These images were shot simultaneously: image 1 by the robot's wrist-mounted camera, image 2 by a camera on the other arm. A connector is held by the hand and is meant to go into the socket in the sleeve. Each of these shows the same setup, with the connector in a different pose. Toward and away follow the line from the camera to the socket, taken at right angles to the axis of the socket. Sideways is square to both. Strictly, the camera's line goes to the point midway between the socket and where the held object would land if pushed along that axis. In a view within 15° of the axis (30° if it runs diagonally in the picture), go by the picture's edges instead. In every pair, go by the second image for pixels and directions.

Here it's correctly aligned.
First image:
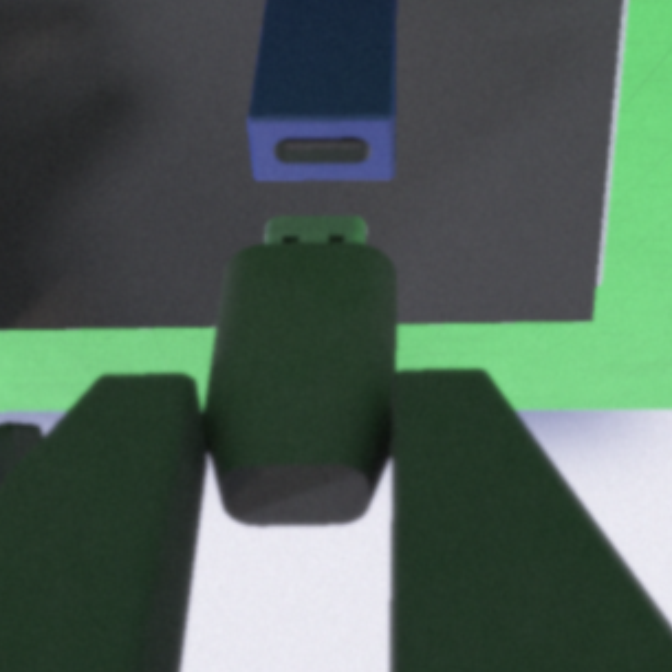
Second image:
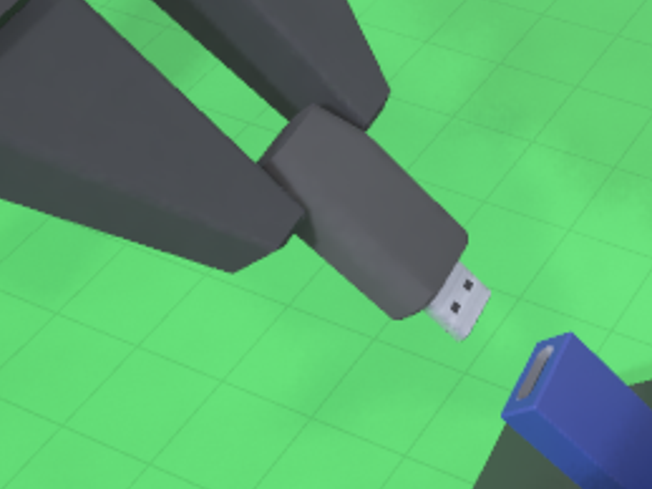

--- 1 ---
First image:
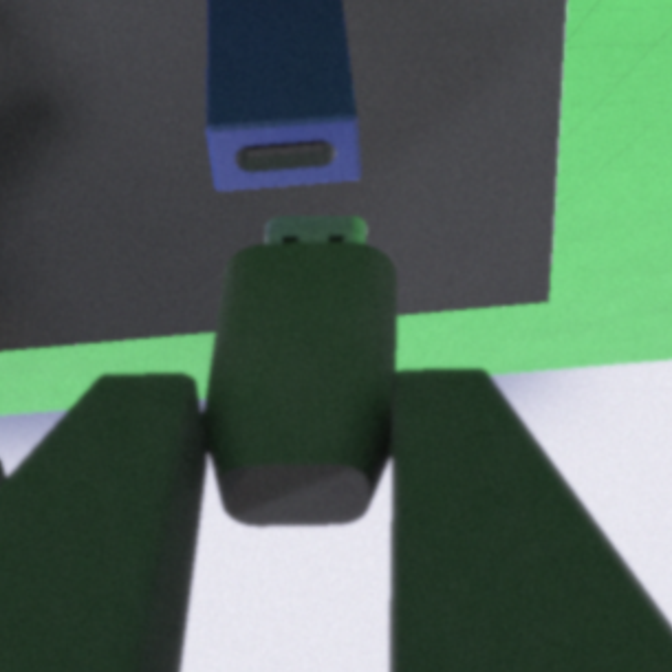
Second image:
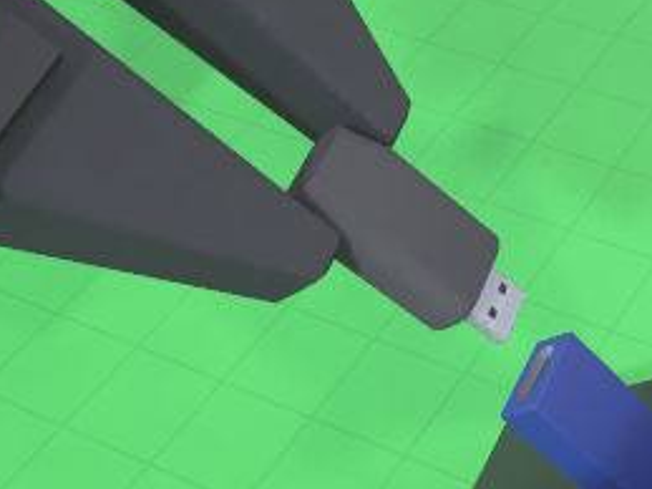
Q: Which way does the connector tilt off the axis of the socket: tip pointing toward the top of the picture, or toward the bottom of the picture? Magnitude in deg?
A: Up, 5.4°

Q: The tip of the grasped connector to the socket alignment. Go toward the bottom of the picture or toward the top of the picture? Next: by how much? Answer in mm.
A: Down, 3 mm

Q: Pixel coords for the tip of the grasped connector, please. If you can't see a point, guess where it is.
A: (512, 319)

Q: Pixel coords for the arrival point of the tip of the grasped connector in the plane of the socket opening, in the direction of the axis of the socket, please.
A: (551, 356)

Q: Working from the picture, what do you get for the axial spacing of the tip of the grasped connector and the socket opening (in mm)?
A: 7 mm
